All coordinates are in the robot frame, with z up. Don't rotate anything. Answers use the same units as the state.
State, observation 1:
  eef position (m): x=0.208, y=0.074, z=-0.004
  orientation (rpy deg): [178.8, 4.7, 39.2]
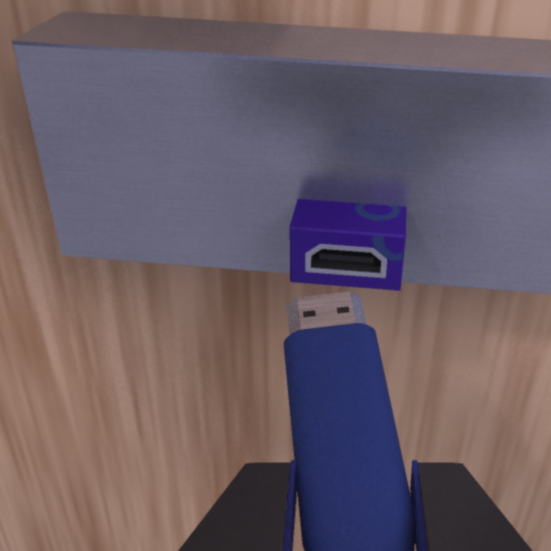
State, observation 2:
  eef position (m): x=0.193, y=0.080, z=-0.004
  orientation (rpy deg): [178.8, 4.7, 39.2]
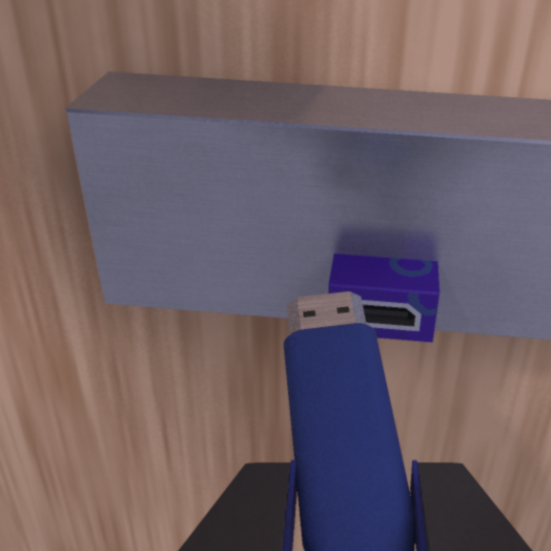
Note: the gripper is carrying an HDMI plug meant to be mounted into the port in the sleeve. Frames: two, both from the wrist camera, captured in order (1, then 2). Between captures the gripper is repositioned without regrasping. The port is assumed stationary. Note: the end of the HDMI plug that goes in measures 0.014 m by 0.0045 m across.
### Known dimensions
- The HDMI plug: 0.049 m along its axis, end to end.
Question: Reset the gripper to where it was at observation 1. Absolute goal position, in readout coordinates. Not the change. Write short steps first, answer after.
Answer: Now at x=0.193, y=0.080, z=-0.004
Move by x=0.015, y=-0.006, z=0.000
x: 0.193 + 0.015 = 0.208
y: 0.080 - 0.006 = 0.074
z: -0.004 + 0.000 = -0.004
Answer: x=0.208, y=0.074, z=-0.004
